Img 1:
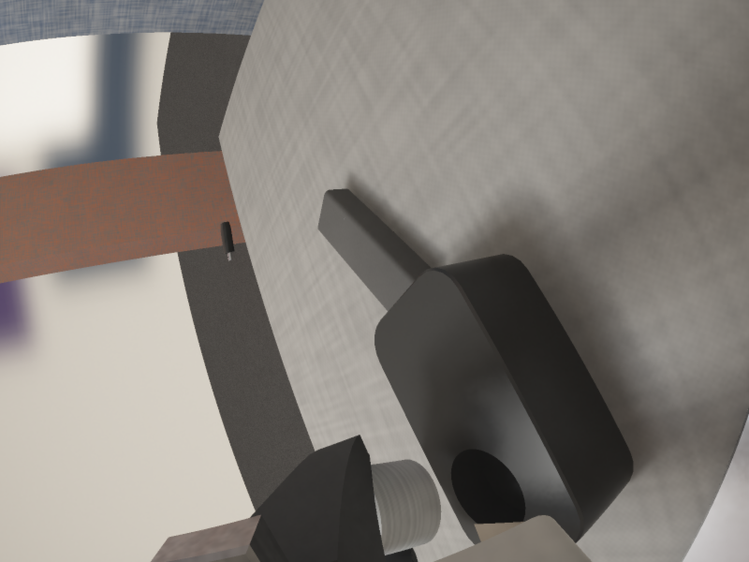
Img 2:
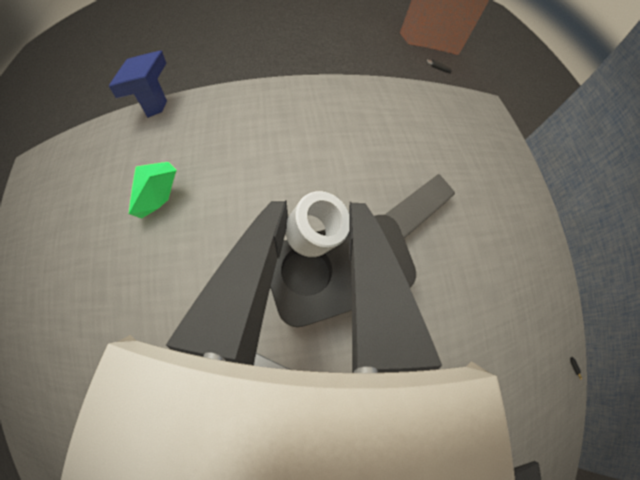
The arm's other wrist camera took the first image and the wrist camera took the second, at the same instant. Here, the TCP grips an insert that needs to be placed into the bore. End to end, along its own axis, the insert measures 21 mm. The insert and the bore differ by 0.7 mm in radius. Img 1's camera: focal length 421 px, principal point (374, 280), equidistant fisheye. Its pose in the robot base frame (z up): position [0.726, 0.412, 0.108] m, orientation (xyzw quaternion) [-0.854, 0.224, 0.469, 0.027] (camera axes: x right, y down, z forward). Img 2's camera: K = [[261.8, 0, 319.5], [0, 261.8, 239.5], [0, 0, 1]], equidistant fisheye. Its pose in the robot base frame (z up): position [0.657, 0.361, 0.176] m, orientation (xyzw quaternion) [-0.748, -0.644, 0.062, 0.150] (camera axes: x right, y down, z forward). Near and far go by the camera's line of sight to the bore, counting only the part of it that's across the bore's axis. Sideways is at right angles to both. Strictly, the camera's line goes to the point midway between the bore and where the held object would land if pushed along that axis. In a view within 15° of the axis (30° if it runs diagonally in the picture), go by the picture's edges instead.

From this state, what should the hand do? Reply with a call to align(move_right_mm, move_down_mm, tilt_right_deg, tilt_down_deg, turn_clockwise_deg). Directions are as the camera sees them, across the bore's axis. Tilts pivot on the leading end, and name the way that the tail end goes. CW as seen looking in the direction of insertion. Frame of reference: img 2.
align(-0.9, 18.3, -16, -1, 0)

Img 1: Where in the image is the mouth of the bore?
(485, 493)

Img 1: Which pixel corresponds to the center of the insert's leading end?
(411, 502)

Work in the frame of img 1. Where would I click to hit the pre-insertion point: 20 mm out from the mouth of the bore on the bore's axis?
(435, 526)

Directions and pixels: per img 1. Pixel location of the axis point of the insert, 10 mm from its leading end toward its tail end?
(384, 508)

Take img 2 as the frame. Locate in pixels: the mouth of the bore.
(306, 270)

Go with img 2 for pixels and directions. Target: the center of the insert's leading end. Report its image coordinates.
(310, 231)

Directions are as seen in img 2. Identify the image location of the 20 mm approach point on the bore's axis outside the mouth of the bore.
(308, 262)

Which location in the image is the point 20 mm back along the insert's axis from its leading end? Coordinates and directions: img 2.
(324, 218)

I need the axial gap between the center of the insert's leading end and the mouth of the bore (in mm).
13.9 mm

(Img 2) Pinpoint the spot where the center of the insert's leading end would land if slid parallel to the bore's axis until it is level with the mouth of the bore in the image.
(308, 239)

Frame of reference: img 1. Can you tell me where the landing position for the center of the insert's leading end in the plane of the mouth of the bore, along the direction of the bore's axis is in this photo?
(444, 483)
